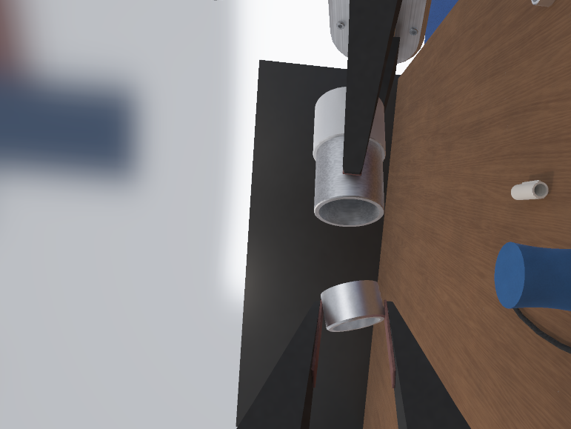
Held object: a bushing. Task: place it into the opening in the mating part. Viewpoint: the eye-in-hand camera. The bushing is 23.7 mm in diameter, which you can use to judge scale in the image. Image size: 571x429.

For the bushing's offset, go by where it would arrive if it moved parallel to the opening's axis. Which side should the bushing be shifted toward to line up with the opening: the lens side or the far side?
the lens side
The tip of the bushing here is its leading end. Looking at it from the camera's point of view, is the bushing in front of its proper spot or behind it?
behind
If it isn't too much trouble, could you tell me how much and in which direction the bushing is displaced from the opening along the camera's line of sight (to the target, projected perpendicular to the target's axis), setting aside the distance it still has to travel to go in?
5.3 mm away from the camera
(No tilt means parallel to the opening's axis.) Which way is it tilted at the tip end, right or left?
left
